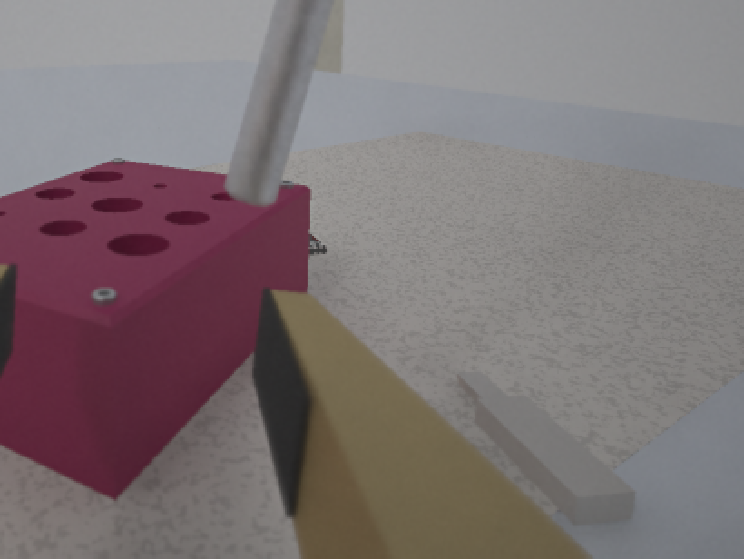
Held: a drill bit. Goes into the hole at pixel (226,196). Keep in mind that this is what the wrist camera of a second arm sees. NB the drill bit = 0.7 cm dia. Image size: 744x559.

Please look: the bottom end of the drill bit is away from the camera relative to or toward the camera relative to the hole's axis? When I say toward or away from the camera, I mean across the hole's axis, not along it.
toward
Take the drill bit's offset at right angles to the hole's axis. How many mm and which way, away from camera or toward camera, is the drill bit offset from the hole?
86 mm toward the camera.
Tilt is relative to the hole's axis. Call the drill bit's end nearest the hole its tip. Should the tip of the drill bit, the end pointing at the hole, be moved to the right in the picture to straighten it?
Yes
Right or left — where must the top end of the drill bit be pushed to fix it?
It must be pushed to the left.
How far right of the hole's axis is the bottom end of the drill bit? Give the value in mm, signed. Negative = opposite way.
4
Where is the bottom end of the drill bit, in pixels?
[248, 198]
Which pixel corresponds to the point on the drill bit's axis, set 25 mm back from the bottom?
[300, 14]
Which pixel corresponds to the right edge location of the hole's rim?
[241, 196]
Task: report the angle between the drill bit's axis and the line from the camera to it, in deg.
76°
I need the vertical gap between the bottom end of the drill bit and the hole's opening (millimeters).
25 mm
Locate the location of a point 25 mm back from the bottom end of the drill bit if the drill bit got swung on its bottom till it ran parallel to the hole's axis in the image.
[250, 8]
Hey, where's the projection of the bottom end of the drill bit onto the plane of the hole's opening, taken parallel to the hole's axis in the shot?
[246, 368]
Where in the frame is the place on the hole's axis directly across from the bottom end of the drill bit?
[227, 106]
